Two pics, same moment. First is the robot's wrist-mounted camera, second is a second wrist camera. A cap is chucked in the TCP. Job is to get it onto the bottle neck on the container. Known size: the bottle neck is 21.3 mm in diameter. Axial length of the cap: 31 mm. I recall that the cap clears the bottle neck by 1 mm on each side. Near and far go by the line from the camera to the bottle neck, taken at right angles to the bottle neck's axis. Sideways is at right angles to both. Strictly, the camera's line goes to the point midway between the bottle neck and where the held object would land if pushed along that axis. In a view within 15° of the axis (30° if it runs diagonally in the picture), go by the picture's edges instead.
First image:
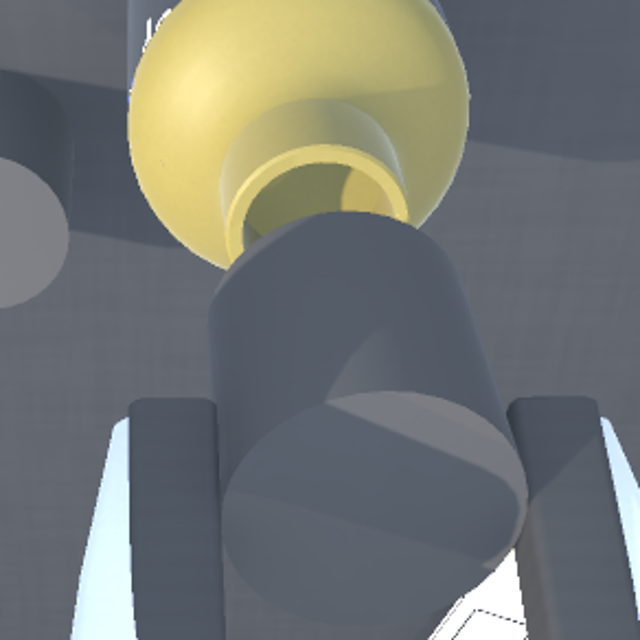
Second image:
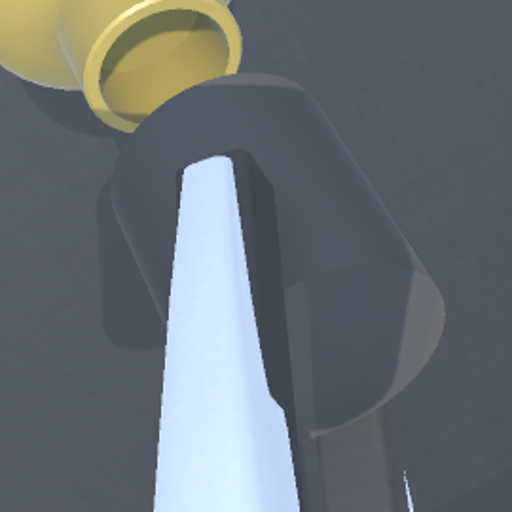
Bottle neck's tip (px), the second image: (164, 68)
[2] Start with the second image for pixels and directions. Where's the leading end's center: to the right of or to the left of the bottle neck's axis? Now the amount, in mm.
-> 0 mm
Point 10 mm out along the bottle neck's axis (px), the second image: (190, 116)
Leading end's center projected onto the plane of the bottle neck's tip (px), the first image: (317, 231)
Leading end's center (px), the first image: (335, 325)
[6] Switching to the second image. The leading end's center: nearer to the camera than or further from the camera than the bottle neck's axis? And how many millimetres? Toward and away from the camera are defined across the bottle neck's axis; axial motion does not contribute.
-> 0 mm
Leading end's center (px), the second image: (218, 166)
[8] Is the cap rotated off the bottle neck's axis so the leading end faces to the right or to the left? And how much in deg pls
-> 0°
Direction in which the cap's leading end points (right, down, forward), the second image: [-0.28, -0.73, 0.63]
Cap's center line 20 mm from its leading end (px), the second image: (282, 283)
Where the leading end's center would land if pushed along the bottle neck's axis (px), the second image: (165, 67)
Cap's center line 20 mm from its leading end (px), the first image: (358, 439)
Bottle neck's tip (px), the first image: (318, 232)
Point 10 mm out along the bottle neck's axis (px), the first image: (327, 277)
